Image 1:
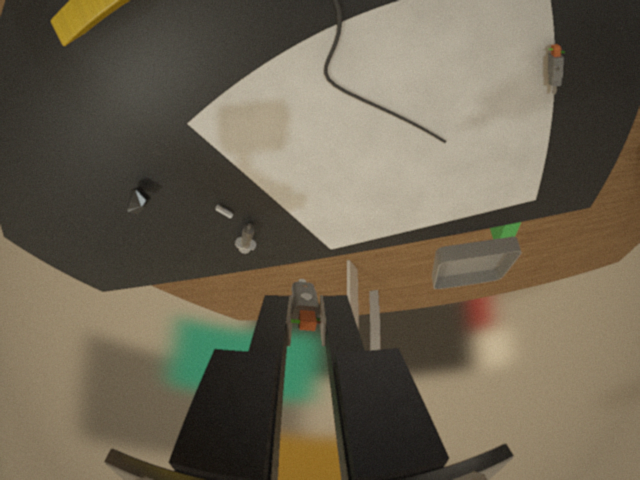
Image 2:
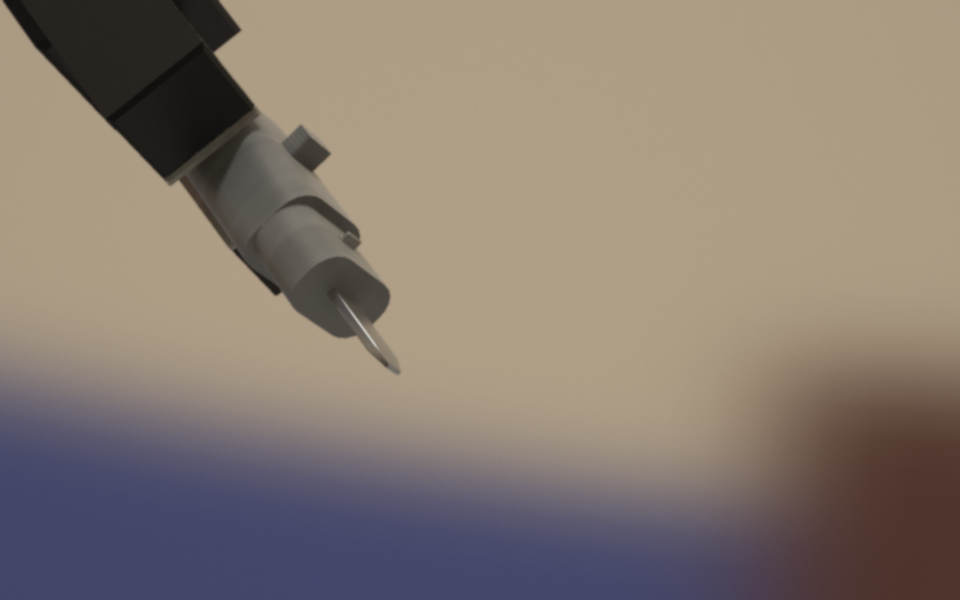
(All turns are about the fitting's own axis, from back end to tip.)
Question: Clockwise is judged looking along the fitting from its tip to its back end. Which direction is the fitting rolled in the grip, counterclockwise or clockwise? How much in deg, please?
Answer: Counterclockwise, 9°
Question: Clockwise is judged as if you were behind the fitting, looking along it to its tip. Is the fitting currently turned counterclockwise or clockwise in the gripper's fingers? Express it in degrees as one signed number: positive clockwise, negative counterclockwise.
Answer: 9
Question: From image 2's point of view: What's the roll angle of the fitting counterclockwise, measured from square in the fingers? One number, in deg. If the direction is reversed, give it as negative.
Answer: 9
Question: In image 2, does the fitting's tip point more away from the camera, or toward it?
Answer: Toward
